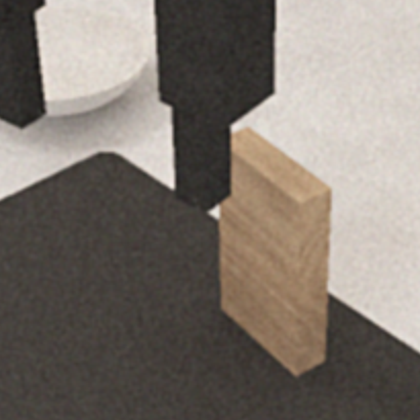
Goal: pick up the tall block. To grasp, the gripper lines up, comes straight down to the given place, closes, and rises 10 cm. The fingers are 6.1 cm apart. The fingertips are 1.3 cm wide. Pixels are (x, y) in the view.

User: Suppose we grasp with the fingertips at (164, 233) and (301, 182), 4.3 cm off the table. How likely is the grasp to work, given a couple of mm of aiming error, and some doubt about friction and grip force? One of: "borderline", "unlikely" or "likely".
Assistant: likely
